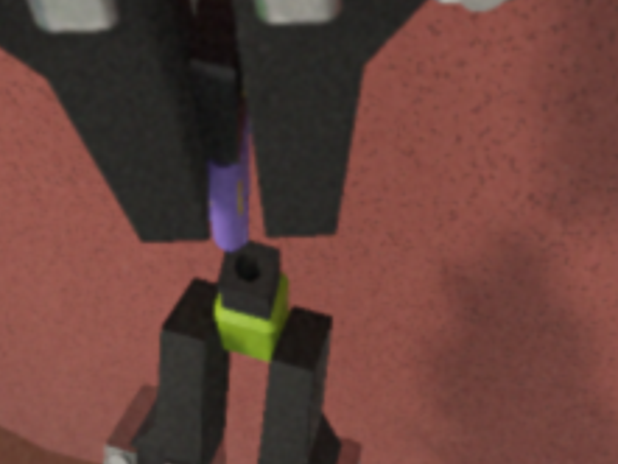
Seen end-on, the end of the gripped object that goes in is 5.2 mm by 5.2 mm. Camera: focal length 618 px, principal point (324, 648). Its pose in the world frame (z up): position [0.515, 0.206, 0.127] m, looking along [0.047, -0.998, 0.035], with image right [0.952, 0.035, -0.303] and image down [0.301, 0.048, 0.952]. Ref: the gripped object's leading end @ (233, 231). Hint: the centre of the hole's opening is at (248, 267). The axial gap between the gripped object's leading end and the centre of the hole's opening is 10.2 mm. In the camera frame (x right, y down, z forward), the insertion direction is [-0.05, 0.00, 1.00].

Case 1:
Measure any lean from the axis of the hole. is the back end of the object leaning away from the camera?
no

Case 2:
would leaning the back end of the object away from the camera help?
yes

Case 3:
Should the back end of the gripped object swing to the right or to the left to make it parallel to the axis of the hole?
Left

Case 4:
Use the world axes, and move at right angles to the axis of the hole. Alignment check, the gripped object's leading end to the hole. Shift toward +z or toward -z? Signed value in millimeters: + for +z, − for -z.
-0.8

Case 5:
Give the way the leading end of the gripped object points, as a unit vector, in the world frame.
[-0.10, -0.99, -0.07]

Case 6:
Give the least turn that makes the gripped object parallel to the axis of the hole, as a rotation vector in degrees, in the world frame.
[-7, 0, 6]
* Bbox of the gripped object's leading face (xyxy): [217, 214, 249, 248]
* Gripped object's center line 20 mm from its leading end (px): (228, 158)
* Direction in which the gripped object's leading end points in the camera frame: [-0.11, -0.14, 0.98]
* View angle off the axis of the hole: 31.8°
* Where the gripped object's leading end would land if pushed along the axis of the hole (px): (238, 267)
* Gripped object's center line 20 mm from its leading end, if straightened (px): (220, 136)
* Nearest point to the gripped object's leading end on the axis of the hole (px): (244, 230)
